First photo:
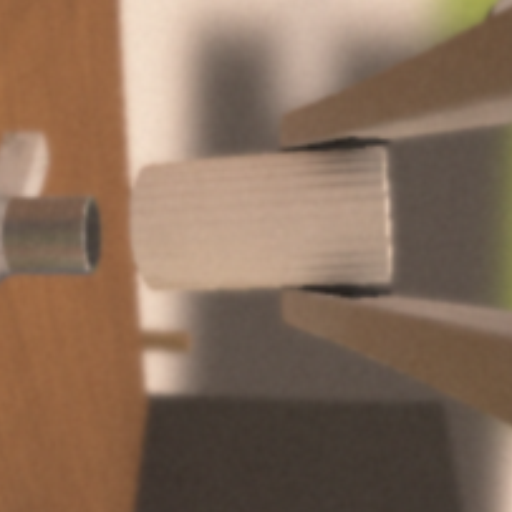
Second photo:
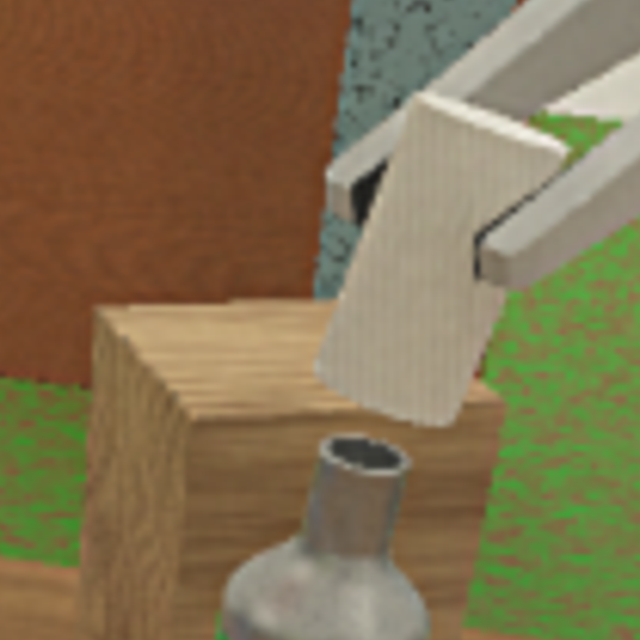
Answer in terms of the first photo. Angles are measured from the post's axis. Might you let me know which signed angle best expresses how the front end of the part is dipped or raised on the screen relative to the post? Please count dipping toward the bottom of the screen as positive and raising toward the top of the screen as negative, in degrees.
+3°
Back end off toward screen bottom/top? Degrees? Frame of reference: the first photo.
Toward screen top, 3°
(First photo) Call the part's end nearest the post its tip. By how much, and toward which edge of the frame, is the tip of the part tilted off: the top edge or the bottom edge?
3° toward the bottom edge
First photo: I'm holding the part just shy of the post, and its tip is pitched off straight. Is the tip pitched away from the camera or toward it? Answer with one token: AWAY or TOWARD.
AWAY
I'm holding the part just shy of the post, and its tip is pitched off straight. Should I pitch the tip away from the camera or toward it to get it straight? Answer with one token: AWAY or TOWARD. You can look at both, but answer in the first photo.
TOWARD
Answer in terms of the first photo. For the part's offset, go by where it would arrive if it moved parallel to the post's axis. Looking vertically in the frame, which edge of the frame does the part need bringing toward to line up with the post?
The bottom edge
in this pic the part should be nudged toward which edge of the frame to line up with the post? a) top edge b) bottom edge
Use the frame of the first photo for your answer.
b
